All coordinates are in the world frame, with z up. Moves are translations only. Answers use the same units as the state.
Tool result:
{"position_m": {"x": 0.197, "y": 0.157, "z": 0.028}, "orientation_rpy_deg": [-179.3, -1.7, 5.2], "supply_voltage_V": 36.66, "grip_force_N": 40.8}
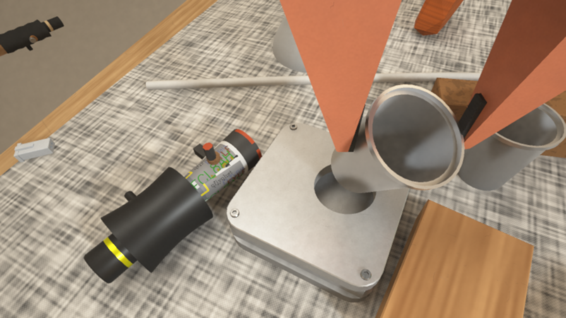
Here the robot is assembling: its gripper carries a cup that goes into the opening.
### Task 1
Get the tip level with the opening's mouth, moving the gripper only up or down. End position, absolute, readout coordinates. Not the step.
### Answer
{"x": 0.197, "y": 0.157, "z": 0.018}
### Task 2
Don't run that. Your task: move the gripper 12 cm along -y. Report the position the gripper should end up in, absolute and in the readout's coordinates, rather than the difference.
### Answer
{"x": 0.197, "y": 0.037, "z": 0.028}
